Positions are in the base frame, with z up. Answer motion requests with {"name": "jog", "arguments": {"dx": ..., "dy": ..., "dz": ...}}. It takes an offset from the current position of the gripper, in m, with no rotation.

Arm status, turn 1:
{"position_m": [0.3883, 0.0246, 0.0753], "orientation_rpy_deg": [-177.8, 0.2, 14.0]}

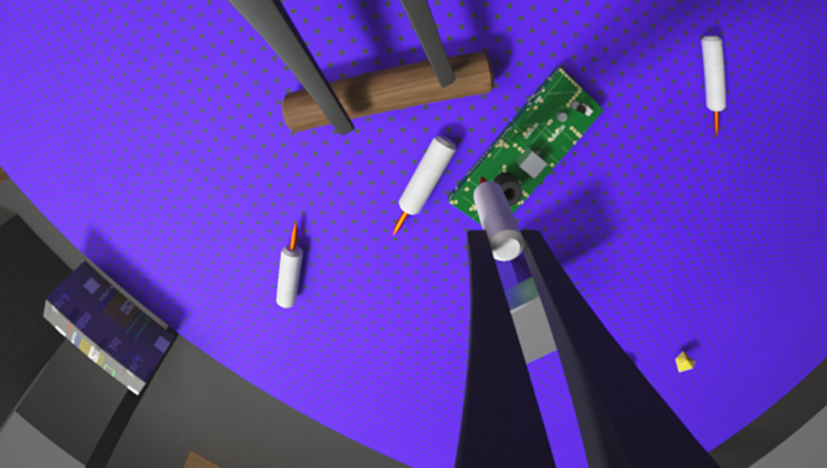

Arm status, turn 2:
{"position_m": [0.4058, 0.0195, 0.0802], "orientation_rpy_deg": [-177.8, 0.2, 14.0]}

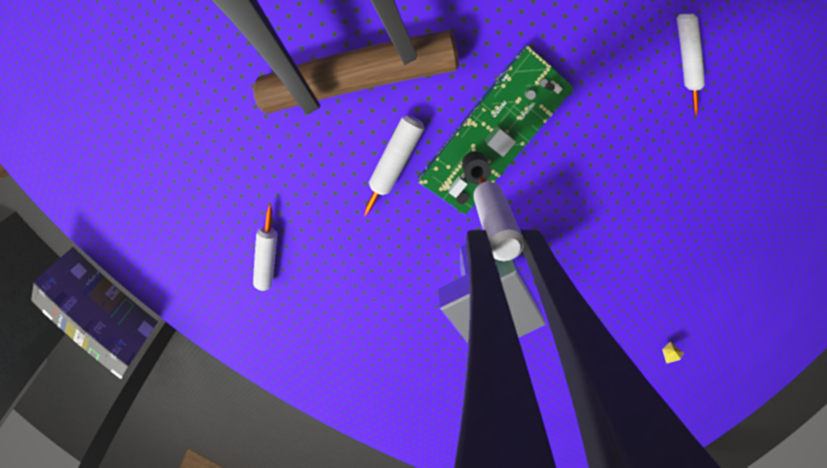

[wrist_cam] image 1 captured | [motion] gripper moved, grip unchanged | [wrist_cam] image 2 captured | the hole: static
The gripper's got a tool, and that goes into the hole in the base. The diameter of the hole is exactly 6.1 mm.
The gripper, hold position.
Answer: {"name": "jog", "arguments": {"dx": 0.0000, "dy": 0.0000, "dz": 0.0000}}
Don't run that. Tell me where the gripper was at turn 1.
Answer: [0.3883, 0.0246, 0.0753]
